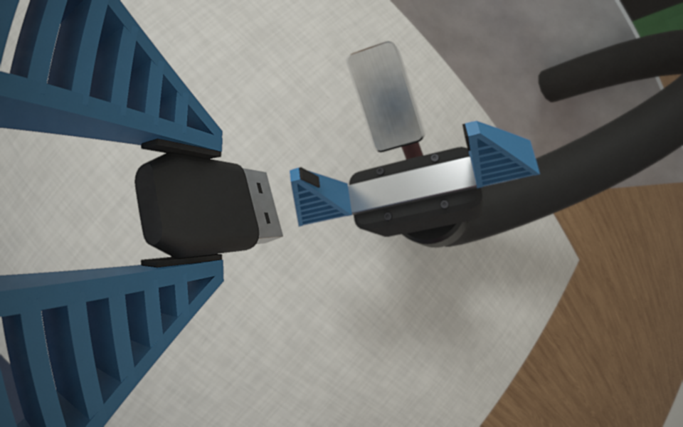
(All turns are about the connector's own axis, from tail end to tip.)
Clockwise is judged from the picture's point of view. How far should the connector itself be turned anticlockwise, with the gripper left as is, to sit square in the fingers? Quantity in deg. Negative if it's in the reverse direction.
-16.7
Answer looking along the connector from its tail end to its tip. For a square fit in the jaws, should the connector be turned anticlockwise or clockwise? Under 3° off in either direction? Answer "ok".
Clockwise
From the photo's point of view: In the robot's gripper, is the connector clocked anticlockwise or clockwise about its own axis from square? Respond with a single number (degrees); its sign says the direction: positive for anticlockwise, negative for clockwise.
16.7
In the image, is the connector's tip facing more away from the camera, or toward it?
Away
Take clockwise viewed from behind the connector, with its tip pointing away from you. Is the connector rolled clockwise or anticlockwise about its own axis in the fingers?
Anticlockwise
